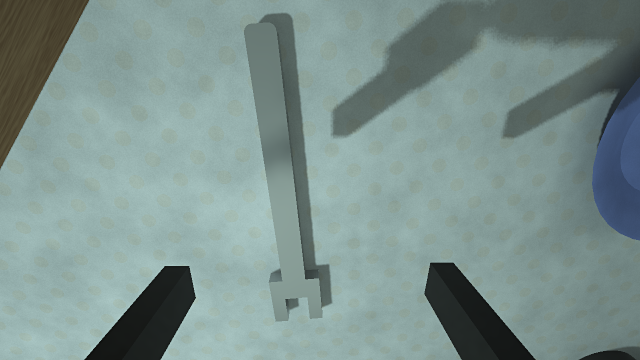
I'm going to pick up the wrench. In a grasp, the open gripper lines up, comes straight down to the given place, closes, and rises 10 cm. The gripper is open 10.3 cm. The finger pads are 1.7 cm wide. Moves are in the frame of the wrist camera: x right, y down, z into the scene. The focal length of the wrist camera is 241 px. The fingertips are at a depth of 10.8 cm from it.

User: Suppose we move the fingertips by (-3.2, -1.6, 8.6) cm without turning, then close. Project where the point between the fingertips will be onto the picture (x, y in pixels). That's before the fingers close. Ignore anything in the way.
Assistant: (275, 214)

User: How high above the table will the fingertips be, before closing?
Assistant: 0.3 cm

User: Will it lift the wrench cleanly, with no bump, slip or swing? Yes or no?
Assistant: Yes
